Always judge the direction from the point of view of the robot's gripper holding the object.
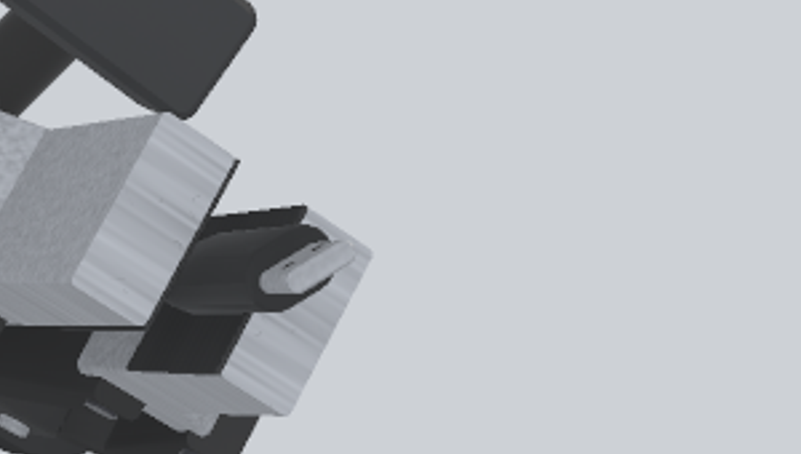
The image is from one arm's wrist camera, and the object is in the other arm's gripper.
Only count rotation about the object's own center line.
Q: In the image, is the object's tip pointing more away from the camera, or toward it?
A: Toward
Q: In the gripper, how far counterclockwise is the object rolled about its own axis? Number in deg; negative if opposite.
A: 30
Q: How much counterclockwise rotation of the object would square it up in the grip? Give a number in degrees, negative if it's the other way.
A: -30
